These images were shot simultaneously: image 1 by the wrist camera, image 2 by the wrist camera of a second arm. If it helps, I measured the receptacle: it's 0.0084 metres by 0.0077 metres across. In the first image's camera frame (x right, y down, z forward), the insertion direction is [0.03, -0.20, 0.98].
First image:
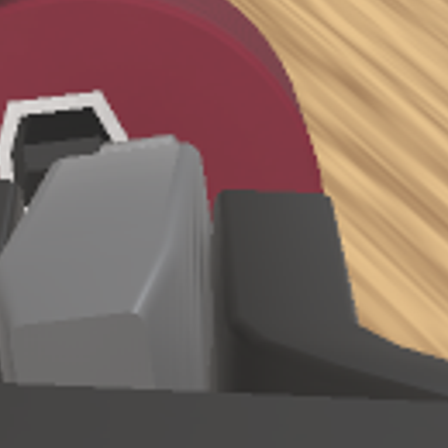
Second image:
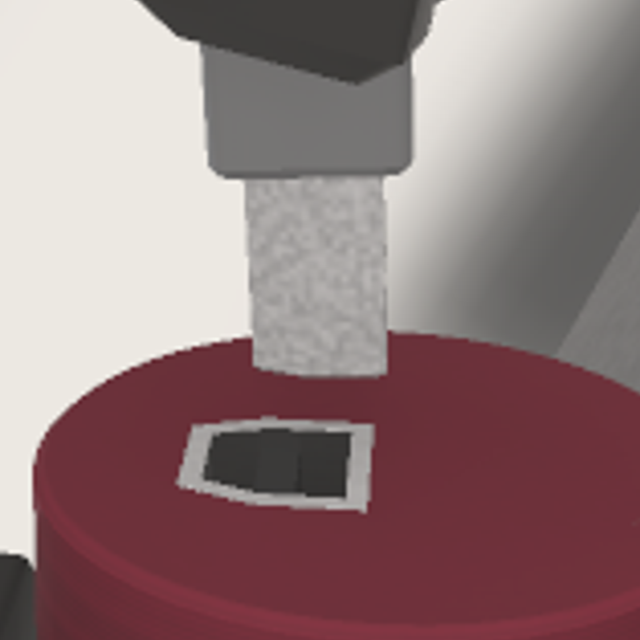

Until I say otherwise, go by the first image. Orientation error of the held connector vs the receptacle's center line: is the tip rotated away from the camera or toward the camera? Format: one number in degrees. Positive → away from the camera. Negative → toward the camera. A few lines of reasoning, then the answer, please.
If it were straight, the held connector would be seen about 17° from end-on
It's seen about 13° from end-on
Its back end leans 17 - 13 = 4° toward the camera, so its tip points away from the camera
Answer: +4
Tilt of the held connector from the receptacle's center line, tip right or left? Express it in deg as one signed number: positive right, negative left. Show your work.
Tip at (145, 183)
30 mm back along its center line: (112, 293)
If it were straight, that would be at (141, 324)
The difference has a component of 32.4 px left
At about 16.35 px/mm, that's 32.4 / 16.35 = 2.0 mm
Its back end leans asin(2.0 / 30) = 4° that way, so its tip points right
Answer: +4
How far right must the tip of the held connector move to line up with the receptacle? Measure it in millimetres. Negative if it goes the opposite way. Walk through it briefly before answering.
Tip at (145, 183), receptacle at (62, 156)
Gap along the axis ≈ 4.1 mm
Pushed straight in, it lands at (145, 169)
Its miss has a component of 83.4 px right
Scale that way ≈ 12.38 px/mm
Offset = 83.4 / 12.38 = 6.7 mm
Answer: -6.7
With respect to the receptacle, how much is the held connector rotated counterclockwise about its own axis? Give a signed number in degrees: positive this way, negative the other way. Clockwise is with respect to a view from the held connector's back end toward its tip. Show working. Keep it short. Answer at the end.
Across its tip, its midline runs from (94, 190) to (195, 177)
Matched to the receptacle, that would run from (94, 189) to (195, 178)
So it's rolled about 1° counterclockwise
Answer: +1
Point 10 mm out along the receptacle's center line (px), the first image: (55, 192)
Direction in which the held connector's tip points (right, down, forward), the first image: [0.09, -0.14, 0.99]
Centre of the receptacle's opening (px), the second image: (277, 460)
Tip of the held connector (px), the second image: (321, 348)
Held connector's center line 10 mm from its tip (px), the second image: (315, 180)
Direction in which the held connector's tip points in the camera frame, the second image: [0.02, 0.90, 0.44]
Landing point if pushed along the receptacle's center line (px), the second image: (319, 414)
